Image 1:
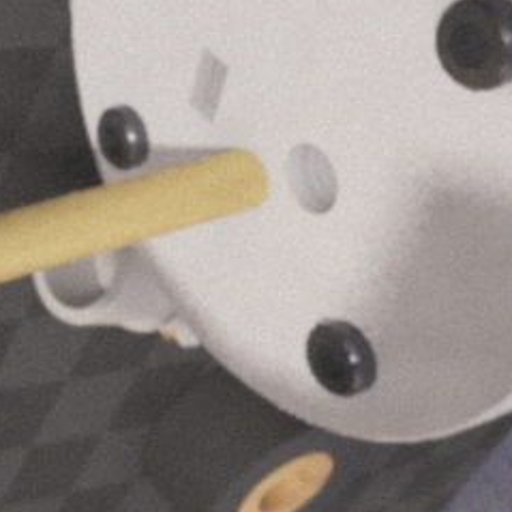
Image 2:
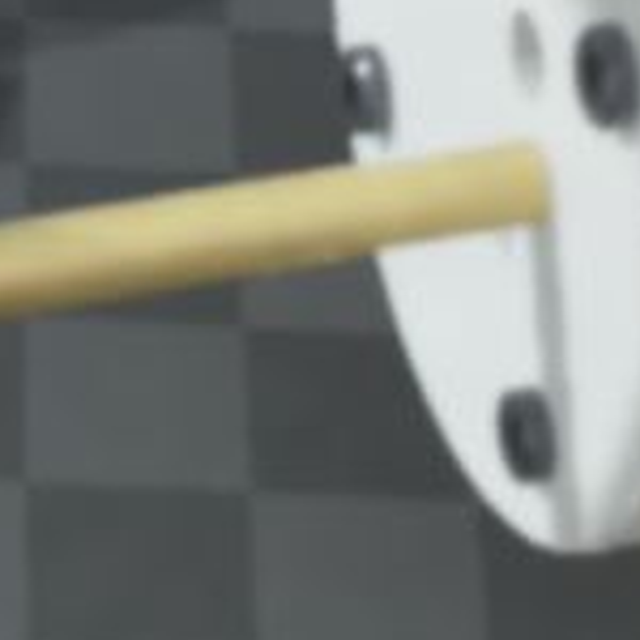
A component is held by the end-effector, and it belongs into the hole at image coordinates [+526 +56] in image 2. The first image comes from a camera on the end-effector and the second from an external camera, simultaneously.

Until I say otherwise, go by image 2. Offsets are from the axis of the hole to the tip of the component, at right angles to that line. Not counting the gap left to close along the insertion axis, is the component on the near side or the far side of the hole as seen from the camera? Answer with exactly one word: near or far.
far
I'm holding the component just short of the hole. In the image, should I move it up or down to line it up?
up
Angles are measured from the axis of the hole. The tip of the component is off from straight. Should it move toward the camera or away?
away
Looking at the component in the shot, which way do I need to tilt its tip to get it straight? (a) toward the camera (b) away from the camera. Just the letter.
b
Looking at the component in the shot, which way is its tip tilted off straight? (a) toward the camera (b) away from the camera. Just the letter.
a
